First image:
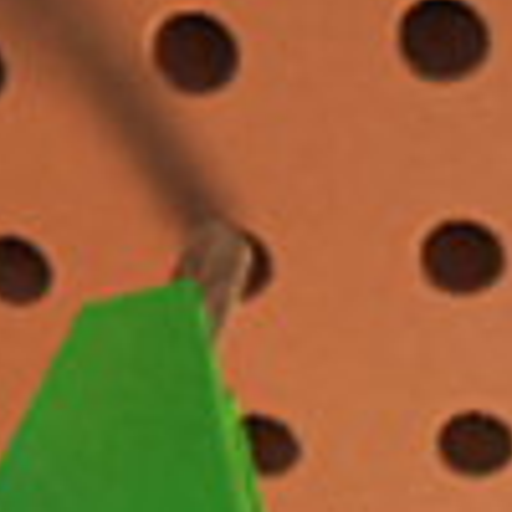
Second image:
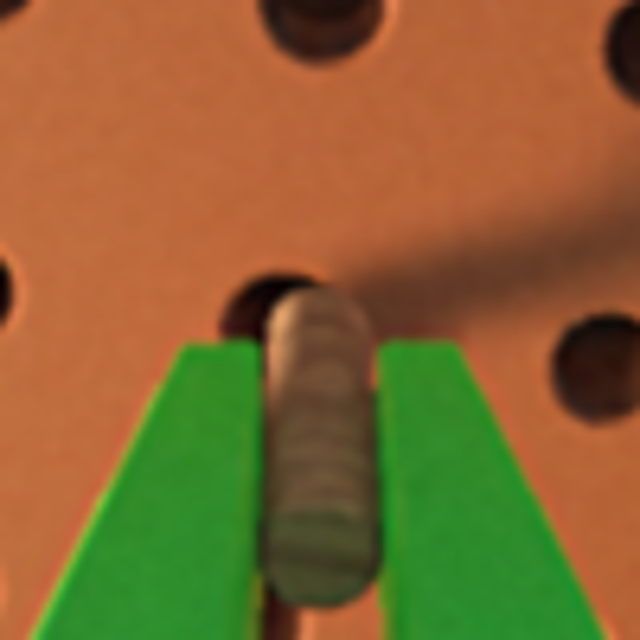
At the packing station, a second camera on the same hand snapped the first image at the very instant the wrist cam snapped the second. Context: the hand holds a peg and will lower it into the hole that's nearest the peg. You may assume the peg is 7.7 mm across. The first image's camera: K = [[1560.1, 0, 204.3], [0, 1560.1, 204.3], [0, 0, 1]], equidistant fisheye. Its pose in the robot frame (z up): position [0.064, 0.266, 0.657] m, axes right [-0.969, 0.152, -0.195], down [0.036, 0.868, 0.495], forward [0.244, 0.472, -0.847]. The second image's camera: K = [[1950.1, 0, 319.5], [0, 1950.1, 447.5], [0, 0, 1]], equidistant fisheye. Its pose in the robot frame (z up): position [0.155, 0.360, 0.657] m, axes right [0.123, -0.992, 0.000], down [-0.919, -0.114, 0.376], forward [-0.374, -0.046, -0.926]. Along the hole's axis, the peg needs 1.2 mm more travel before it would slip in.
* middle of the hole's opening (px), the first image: [228, 263]
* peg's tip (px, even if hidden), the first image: [217, 249]
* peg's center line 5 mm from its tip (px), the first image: [209, 272]
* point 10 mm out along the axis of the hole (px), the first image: [211, 311]
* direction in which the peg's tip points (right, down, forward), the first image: [0.19, -0.49, 0.85]
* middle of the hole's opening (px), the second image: [285, 329]
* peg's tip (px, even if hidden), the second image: [319, 331]
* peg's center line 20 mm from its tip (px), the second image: [319, 422]
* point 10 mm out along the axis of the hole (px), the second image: [283, 372]
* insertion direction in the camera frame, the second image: [0.00, -0.38, 0.93]
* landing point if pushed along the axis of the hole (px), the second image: [319, 326]
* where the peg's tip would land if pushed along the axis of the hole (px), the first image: [219, 243]

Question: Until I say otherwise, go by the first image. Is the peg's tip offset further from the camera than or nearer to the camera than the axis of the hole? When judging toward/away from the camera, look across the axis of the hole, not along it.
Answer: nearer

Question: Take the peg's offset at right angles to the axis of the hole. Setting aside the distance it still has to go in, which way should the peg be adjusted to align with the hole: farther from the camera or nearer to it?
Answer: Farther

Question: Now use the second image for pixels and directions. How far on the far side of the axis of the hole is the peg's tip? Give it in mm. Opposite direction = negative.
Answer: 0
